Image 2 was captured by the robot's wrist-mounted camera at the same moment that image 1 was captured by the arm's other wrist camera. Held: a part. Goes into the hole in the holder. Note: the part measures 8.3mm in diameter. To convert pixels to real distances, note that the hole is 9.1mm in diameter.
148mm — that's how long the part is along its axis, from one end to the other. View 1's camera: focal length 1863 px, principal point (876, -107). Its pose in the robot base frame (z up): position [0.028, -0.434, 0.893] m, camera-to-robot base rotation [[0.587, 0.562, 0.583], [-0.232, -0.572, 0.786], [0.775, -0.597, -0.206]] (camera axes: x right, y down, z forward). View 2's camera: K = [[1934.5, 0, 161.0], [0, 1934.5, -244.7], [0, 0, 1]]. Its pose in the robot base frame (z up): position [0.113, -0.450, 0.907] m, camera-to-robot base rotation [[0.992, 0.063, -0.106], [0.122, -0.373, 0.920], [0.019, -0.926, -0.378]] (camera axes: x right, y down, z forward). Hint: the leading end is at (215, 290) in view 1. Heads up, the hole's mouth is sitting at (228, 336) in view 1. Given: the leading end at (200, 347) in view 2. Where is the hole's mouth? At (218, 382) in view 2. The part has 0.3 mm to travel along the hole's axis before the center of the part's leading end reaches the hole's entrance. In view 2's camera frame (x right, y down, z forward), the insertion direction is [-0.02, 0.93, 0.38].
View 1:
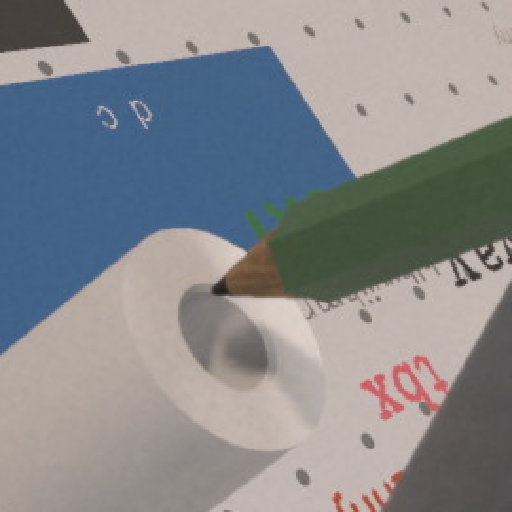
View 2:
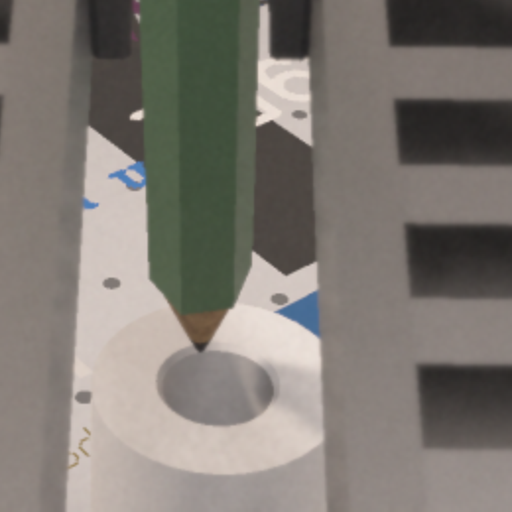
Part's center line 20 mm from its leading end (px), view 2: (200, 209)
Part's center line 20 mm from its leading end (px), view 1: (385, 225)

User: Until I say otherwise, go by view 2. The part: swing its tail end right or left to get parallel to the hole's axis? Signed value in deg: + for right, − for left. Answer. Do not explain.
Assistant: 0.9
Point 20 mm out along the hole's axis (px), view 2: (225, 175)
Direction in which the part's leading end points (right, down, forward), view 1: [-0.81, 0.35, 0.46]
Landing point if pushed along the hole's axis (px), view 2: (200, 350)
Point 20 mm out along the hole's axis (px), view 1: (408, 196)

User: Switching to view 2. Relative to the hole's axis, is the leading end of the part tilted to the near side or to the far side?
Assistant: Far side

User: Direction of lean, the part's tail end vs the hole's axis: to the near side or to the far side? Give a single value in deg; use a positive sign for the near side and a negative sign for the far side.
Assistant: 20.7

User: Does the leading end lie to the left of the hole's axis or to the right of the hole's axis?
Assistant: Left

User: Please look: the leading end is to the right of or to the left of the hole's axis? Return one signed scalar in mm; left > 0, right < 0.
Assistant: 2

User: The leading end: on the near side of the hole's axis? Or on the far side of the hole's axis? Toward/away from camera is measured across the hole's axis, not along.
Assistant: Far side

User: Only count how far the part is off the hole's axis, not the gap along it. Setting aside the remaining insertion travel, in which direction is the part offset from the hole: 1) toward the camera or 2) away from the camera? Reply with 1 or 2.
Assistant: 2
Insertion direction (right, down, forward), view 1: [-0.78, 0.60, 0.21]
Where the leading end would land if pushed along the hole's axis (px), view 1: (212, 292)
